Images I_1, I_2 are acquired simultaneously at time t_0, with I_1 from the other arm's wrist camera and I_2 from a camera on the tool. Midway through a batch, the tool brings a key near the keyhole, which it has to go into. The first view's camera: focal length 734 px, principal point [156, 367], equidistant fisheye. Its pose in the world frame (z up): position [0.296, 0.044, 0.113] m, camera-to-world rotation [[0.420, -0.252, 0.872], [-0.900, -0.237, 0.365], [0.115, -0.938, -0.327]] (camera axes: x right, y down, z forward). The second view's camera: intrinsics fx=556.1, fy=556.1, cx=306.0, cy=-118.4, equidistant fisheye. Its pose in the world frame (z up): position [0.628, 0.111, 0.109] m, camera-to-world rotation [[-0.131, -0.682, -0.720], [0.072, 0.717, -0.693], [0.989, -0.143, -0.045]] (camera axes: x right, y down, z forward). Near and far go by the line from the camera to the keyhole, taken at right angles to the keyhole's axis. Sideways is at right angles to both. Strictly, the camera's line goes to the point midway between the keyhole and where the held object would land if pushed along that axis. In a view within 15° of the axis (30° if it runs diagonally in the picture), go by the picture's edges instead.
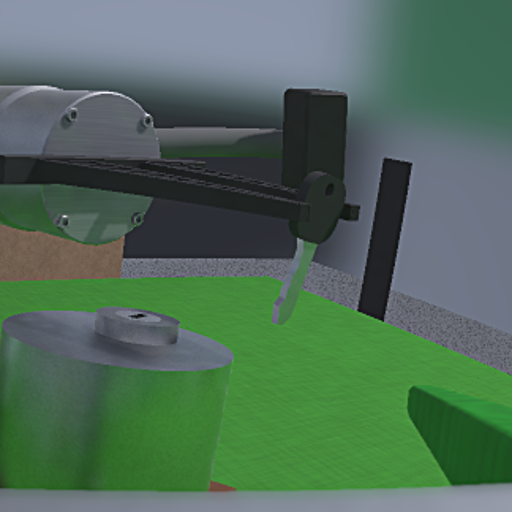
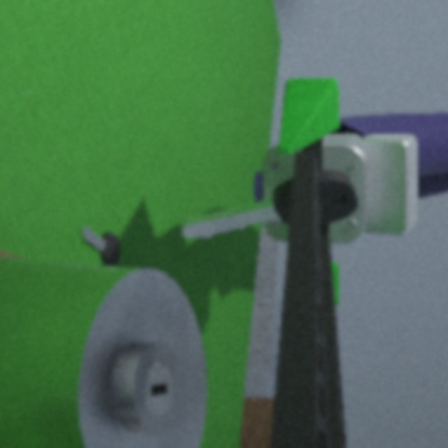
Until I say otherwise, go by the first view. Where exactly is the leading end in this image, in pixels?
[276, 323]
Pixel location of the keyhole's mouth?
[138, 316]
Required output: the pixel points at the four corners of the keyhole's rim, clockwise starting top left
[127, 316], [140, 313], [148, 315], [136, 318]
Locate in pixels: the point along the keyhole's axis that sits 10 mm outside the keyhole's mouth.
[143, 283]
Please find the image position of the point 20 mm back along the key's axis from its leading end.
[300, 256]
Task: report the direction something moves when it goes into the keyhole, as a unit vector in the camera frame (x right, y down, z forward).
[-0.15, 0.96, 0.24]
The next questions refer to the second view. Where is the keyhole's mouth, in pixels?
[159, 389]
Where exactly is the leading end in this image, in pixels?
[183, 231]
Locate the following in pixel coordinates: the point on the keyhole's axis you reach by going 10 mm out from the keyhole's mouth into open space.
[198, 393]
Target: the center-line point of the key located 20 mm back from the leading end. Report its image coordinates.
[259, 215]
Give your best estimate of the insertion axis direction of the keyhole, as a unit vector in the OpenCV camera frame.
[-0.97, 0.21, 0.11]
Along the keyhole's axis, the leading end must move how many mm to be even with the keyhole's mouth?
7 mm
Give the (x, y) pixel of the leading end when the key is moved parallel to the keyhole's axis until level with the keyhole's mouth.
[157, 231]
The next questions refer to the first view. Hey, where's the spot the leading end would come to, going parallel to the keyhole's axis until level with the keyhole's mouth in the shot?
[271, 348]
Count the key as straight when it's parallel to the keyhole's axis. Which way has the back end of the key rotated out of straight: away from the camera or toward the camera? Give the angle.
Toward the camera, 4°
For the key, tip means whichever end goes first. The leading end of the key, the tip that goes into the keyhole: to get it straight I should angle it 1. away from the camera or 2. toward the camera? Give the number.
2
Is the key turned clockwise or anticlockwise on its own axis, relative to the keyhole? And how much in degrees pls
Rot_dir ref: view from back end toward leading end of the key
22 deg clockwise
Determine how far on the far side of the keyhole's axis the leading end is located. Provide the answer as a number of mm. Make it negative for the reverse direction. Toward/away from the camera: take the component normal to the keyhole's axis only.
-14
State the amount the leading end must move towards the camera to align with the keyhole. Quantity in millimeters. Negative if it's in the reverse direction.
-14
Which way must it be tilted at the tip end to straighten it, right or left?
right
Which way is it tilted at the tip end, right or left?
left
